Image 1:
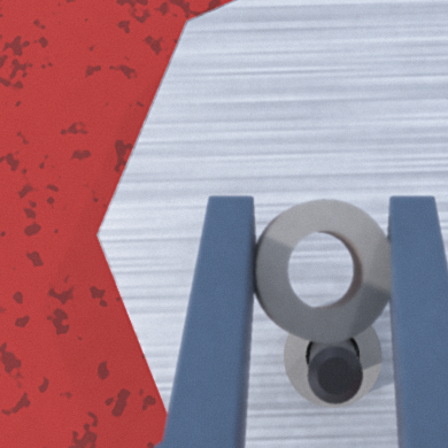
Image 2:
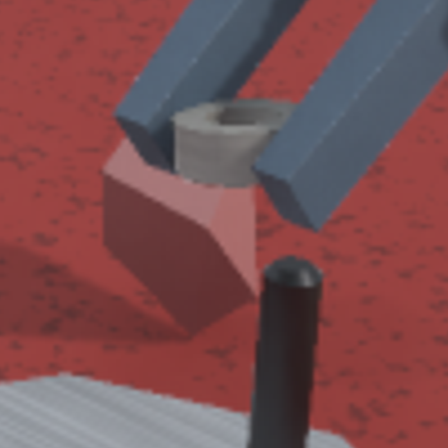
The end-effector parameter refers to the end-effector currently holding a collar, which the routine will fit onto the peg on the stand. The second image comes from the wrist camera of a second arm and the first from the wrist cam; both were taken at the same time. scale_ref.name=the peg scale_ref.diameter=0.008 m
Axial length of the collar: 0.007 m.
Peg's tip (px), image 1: (335, 375)
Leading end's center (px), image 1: (317, 269)
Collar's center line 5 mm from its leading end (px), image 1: (323, 269)
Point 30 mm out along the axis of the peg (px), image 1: (338, 401)
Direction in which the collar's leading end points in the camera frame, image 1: [-0.16, 0.21, 0.96]
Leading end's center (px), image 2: (245, 169)
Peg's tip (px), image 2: (294, 264)
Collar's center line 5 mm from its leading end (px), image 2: (243, 130)
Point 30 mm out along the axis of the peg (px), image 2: (314, 51)
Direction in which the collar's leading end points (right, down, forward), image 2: [0.08, 0.97, 0.23]
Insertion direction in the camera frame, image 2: [-0.03, 0.94, 0.35]
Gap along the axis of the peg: 18.1 mm
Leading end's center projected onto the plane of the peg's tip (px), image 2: (234, 299)
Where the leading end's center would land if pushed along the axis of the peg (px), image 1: (317, 269)
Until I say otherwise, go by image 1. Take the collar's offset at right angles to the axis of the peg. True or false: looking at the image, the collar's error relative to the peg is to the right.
False
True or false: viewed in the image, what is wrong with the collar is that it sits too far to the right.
False
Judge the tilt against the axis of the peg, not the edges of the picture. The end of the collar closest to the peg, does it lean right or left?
It leans left.
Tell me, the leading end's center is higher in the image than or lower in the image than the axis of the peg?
Higher
